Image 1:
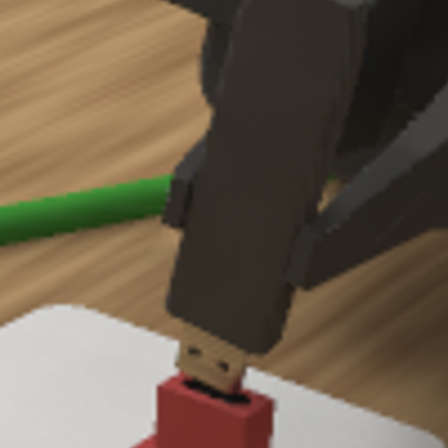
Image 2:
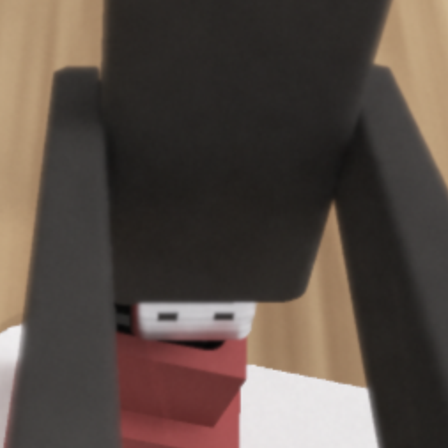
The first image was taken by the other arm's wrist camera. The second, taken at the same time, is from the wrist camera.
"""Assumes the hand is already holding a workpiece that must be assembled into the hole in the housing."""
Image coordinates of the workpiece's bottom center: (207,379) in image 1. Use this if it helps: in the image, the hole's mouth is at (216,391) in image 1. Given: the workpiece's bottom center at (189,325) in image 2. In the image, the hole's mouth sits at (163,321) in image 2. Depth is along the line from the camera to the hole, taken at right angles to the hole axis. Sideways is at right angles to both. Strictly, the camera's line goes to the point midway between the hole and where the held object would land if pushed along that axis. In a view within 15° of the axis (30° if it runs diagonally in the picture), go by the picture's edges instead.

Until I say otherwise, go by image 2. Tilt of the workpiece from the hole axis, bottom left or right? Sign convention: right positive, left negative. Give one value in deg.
10.0
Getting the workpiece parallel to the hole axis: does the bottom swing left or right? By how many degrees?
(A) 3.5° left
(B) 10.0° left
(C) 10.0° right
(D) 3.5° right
B
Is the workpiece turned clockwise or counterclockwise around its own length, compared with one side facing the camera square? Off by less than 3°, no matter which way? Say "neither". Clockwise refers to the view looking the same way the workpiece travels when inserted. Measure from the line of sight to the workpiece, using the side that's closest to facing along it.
counterclockwise
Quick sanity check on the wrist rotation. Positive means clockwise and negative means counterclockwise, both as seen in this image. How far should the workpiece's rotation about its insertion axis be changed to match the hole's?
7.3°
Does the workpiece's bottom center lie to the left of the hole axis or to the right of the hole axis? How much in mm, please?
1.6 mm right
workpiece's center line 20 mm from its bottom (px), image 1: (248,225)
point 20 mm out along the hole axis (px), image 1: (229,225)
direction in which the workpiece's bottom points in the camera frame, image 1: [-0.23, 0.76, 0.61]
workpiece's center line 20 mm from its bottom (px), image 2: (219,142)
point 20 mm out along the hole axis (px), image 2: (254,149)
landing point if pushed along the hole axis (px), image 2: (186,331)
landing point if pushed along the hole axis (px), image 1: (206,386)
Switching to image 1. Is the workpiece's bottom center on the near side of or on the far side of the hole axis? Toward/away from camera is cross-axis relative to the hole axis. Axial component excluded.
far side
